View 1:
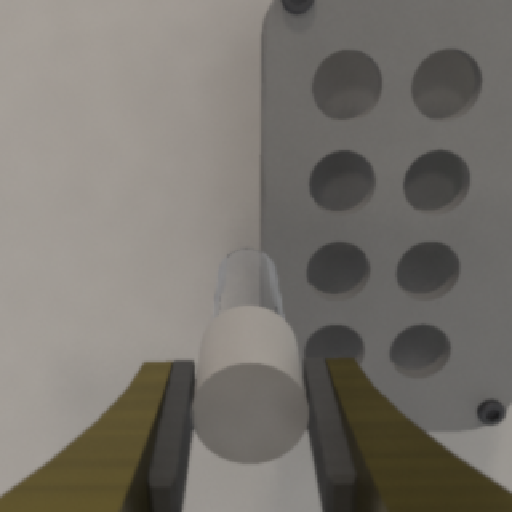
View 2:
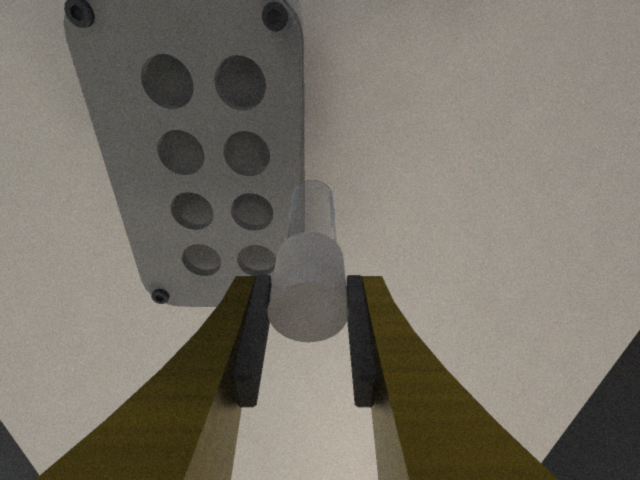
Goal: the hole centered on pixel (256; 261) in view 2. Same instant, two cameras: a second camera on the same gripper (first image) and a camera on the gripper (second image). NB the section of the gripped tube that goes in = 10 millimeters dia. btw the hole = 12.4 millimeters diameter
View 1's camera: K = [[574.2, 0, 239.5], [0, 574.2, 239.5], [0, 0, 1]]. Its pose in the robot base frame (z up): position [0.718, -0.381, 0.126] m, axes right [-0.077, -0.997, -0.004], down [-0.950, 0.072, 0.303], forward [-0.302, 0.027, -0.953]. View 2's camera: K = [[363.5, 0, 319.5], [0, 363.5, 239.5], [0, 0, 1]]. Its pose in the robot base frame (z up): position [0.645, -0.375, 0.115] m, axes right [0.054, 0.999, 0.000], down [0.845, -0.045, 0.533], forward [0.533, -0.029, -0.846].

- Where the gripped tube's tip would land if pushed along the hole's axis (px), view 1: (246,246)

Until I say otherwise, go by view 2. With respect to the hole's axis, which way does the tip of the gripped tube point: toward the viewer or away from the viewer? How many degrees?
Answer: 0°
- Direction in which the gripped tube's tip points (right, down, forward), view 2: [0.00, -0.53, 0.85]

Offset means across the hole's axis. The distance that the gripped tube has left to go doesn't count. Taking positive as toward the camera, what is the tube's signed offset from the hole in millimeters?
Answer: +33 mm

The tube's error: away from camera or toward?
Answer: Toward the camera.
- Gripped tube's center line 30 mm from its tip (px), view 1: (249,366)
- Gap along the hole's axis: 15 mm
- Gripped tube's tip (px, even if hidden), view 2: (312,197)
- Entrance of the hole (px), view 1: (347,86)
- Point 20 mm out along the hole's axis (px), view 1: (371,93)
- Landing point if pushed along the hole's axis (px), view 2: (313,174)
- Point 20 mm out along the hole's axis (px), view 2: (245,304)
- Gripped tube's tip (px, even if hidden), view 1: (247,274)
